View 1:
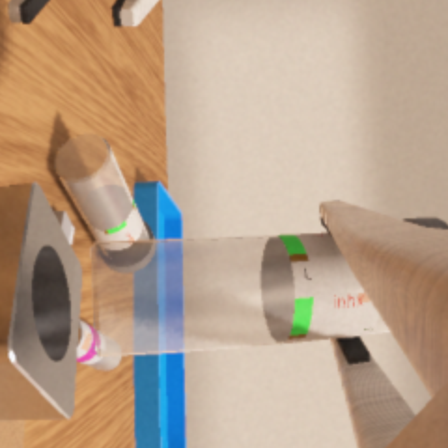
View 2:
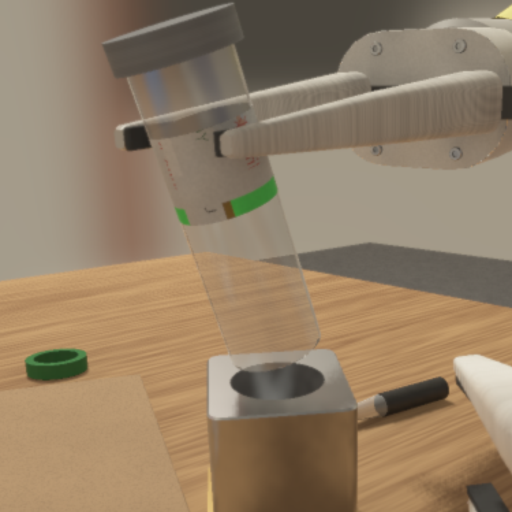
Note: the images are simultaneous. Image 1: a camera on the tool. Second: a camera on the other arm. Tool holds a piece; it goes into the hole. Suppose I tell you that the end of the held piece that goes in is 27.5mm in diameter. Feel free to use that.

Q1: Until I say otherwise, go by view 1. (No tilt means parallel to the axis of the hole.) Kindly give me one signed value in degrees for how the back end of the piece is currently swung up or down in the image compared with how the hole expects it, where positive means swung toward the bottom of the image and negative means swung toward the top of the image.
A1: +3°

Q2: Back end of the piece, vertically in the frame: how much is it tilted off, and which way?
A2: 3°, down

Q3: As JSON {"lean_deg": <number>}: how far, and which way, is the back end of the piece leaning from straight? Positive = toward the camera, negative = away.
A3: {"lean_deg": -16}
